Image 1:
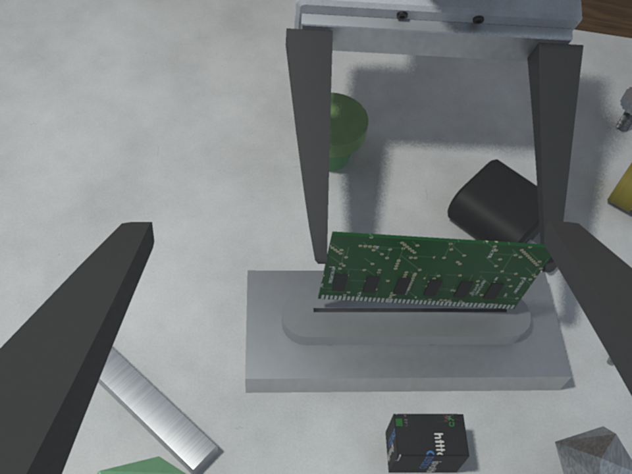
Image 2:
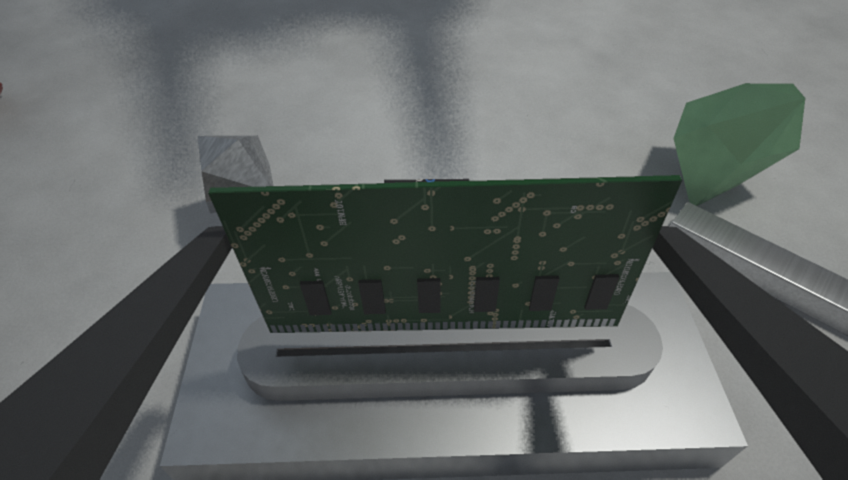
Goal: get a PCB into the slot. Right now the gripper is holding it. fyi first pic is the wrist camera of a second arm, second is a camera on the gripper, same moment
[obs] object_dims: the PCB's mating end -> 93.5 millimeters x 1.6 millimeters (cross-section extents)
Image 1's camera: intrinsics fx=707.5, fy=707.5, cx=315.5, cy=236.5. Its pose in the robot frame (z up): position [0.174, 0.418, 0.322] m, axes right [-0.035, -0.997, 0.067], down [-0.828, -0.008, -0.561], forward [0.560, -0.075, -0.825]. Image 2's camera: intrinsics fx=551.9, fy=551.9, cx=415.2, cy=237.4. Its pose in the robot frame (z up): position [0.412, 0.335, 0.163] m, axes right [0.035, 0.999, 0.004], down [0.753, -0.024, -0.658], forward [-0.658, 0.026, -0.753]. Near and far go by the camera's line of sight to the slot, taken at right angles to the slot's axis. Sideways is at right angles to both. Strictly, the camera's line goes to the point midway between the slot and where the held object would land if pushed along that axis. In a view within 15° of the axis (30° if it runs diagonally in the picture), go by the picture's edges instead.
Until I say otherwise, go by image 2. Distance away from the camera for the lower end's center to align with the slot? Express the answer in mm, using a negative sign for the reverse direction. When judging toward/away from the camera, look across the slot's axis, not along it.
-0.9
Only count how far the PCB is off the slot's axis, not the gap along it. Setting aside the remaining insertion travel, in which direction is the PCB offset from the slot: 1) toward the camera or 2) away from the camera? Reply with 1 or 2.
2
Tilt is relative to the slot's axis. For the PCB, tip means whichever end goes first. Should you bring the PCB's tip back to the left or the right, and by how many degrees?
The left, 2.3°
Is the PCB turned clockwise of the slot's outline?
Yes.
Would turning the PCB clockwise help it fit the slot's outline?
No.
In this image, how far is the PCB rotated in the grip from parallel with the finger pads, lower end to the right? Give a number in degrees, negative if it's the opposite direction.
2.1
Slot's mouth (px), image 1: (411, 309)
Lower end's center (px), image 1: (416, 302)
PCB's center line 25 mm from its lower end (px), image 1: (429, 275)
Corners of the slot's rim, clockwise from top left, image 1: (317, 307), (502, 308), (503, 311), (317, 311)
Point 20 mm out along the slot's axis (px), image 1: (419, 289)
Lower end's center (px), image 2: (442, 327)
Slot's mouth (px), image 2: (444, 347)
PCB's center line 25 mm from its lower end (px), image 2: (442, 271)
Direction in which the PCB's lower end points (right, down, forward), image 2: [0.04, 0.66, 0.75]
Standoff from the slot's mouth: 9.0 mm
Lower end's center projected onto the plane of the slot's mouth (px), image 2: (441, 344)
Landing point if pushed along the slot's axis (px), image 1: (413, 311)
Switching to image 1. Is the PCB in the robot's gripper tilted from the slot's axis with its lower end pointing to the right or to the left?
Left
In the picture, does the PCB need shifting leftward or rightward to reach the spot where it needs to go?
It needs shifting leftward.
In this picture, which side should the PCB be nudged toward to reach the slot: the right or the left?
It should be nudged toward the left.
